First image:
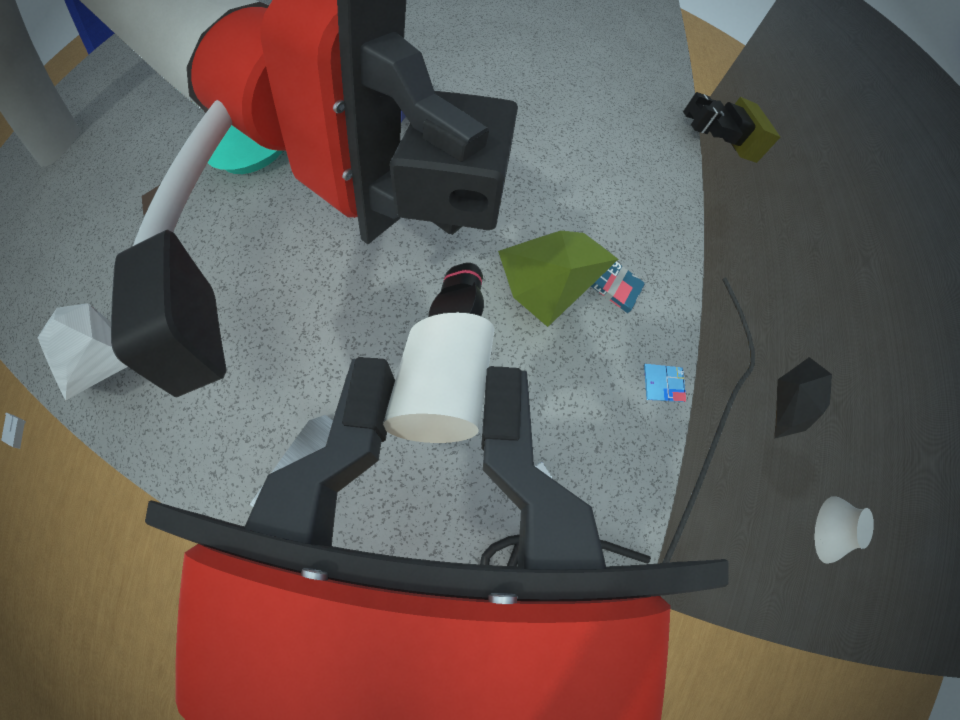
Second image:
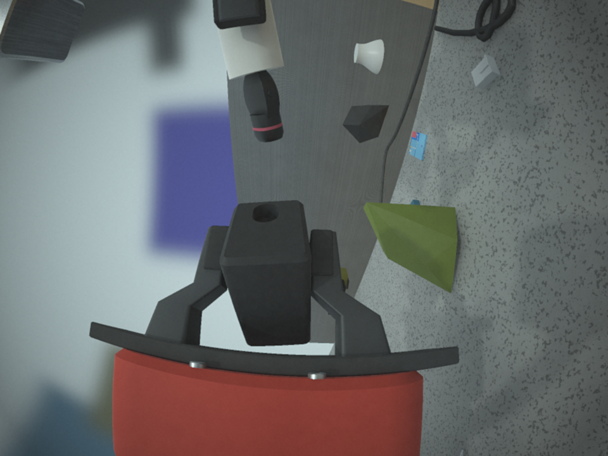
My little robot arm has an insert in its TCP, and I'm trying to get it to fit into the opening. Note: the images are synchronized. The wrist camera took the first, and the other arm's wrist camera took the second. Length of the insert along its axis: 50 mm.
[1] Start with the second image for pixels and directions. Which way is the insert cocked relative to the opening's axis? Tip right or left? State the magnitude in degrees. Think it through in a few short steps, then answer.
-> Tip at (270, 138)
30 mm back along its center line: (250, 51)
If it were straight, that would be at (265, 48)
The difference has a component of 15.4 px left
At about 3.28 px/mm, that's 15.4 / 3.28 = 4.7 mm
Its tail end leans asin(4.7 / 30) = 9° that way, so its tip points right
So: Right, 9 degrees
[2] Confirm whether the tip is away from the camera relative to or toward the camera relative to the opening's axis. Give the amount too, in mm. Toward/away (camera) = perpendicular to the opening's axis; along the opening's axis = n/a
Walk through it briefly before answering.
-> The second image: tip at (270, 138), opening at (265, 212)
The first image: tip at (464, 272), opening at (468, 201)
Let g be the gap along the axis, d the offset away from the second image's camera, and s the offset to the right in the second image
s ≈ 3.8 mm
In the second image it looks 24.4 mm out along the axis: 0.86 g + 0.5 d - 0.01 s = 24.4
In the first image it looks 4.1 mm across the axis (right is positive): 0.98 d + 0.21 s = 4.1
Solving: g = 26.5 mm, d = 3.4 mm
So: Away, 3.4 mm
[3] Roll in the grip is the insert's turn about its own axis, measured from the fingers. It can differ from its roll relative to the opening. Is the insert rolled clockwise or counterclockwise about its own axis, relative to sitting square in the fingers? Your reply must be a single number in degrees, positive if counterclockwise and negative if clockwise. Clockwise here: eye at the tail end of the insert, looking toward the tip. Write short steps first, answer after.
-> Across its tip, its midline runs from (261, 141) to (278, 135)
Square in the fingers, that would run from (260, 140) to (280, 136)
So it's rolled about 29° counterclockwise
So: +29
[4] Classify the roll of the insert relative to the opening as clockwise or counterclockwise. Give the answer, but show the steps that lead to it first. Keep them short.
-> Across its tip, its midline runs from (261, 141) to (278, 135)
Matched to the opening, that would run from (260, 140) to (280, 136)
So it's rolled about 33° counterclockwise
So: Counterclockwise
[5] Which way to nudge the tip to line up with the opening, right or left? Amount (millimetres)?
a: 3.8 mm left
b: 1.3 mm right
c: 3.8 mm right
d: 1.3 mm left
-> a
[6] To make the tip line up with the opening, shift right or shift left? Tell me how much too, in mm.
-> Left, 3.8 mm
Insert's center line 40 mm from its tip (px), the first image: (436, 392)
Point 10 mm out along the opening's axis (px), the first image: (462, 222)
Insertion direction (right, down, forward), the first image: [0.16, -0.90, 0.41]
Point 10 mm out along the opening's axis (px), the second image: (263, 187)
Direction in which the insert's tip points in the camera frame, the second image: [0.17, 0.81, 0.56]
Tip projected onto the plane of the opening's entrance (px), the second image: (275, 206)
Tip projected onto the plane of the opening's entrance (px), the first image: (479, 210)
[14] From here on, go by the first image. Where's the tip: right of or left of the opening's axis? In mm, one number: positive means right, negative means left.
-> +4.1
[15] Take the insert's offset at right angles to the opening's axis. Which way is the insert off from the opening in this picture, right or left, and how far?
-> Right, 4.1 mm
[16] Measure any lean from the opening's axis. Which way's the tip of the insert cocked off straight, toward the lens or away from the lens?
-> Away
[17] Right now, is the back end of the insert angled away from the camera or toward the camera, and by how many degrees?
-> Toward the camera, 9 degrees
